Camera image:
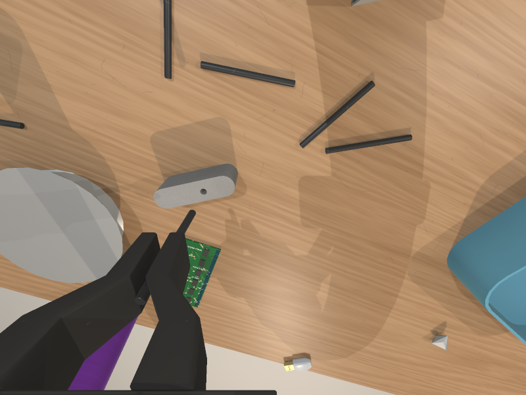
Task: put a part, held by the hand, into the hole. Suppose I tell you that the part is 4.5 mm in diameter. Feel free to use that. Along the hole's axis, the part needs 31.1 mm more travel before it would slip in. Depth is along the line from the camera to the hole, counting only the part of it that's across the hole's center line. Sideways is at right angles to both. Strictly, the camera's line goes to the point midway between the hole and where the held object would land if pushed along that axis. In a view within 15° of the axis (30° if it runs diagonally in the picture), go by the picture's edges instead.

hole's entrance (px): [203, 191]
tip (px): [192, 212]
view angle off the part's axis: 40 deg
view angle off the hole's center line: 29 deg
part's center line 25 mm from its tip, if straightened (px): [180, 236]

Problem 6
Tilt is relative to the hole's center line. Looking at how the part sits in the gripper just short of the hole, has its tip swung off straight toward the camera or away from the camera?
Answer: Its tip has swung 5° toward the camera.

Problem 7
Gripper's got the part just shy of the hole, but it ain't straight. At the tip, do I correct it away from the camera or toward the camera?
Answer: Away

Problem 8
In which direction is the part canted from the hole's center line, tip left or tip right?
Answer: right

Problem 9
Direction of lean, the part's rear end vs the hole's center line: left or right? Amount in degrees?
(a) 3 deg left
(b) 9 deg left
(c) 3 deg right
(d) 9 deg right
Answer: a
